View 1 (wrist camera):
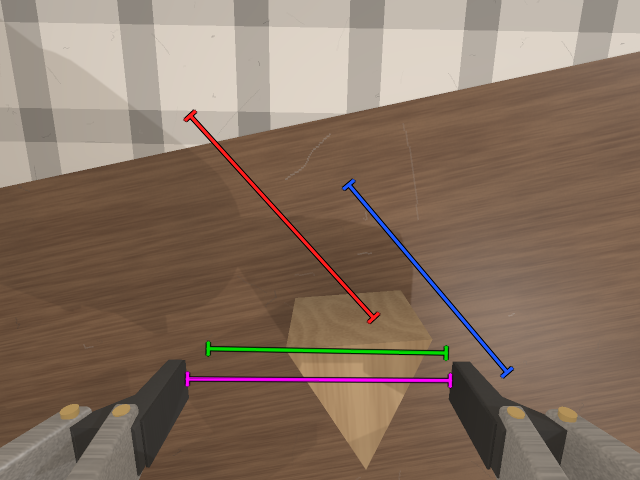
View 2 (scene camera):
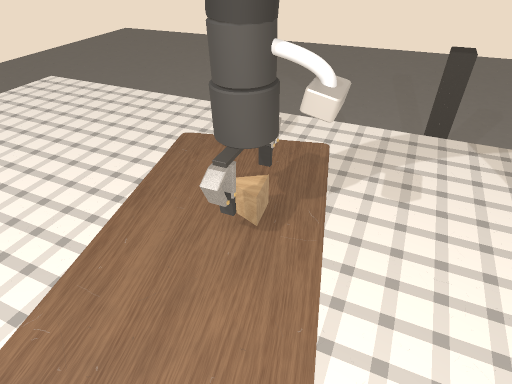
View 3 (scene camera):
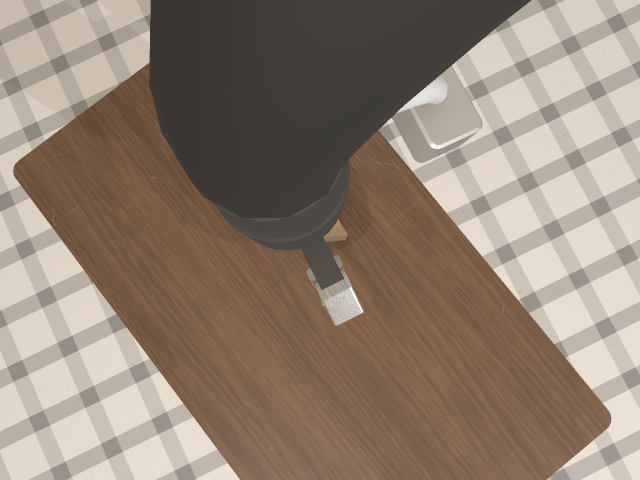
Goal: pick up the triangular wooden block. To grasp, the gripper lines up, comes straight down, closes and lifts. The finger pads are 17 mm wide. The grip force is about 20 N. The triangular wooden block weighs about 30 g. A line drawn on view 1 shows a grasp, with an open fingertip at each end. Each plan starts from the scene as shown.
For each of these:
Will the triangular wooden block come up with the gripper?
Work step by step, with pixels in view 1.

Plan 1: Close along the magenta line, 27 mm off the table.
Open fingertips: [187, 379] and [450, 380]
Way in: clear.
The fingers overlap it by 16 mm from their tips.
Width at the pads: 30 mm
Once gripped, the pads press on it about 25° from head-on.
Weight: about 30 g
Center of mass: [354, 353], 8 mm horizontally from the middle of where it's gripped
The pads can hold that.
Answer: Yes

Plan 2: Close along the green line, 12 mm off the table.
Open fingertips: [208, 348] and [446, 353]
Way in: clear.
The fingers overlap it by 31 mm from their tips.
Width at the pads: 35 mm
Once gripped, the pads press on it about 25° from head-on.
Weight: about 30 g
Center of mass: [354, 353], 5 mm horizontally from the middle of where it's gripped
The pads can hold that.
Answer: Yes
